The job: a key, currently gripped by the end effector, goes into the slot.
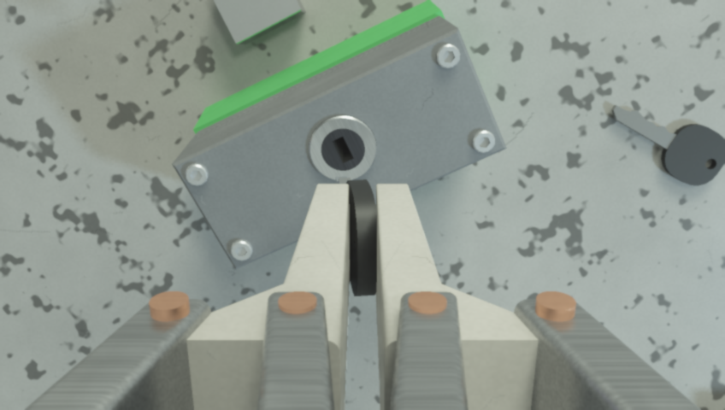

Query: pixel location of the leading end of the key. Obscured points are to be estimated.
(341, 180)

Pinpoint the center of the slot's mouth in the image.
(343, 149)

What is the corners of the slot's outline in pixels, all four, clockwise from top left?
(332, 141), (342, 136), (353, 158), (343, 163)

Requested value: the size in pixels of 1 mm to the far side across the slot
3.4

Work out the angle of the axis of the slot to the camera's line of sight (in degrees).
16 deg

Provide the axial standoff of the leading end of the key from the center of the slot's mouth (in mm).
30.1 mm

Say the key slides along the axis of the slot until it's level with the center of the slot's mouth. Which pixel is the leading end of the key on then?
(341, 146)

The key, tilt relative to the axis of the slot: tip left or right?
Left

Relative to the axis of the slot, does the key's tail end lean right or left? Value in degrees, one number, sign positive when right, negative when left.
+6

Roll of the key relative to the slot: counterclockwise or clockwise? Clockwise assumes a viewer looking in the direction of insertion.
Clockwise

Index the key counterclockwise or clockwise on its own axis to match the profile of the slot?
Counterclockwise

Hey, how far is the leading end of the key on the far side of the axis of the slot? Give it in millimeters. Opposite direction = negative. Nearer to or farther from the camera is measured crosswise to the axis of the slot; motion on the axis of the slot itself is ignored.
-1.0

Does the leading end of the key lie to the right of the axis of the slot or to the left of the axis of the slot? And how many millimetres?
Left, 0.5 mm
